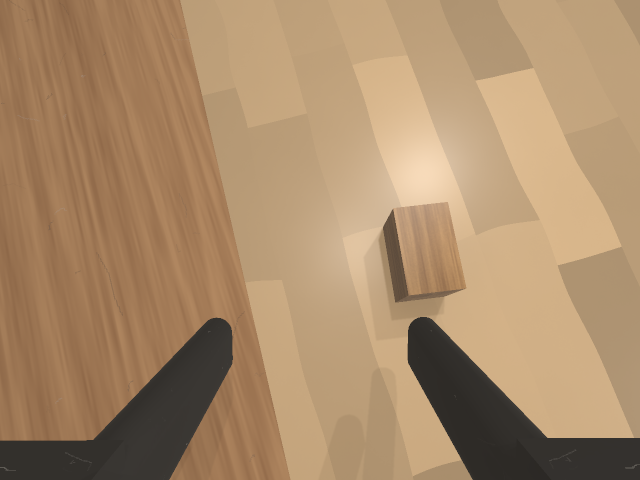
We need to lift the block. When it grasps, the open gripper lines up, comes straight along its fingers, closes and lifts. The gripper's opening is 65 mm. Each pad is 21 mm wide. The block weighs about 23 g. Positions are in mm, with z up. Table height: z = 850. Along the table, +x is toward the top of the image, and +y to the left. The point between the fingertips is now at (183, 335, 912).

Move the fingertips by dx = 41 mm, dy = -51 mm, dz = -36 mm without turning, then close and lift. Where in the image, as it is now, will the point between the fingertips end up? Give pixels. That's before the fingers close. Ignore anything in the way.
(424, 256)

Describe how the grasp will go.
It's held firmly, and lifts cleanly.

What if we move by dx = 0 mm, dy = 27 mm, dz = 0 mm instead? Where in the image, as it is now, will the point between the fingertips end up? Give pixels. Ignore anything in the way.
(247, 343)

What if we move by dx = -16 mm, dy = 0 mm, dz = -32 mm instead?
(320, 382)
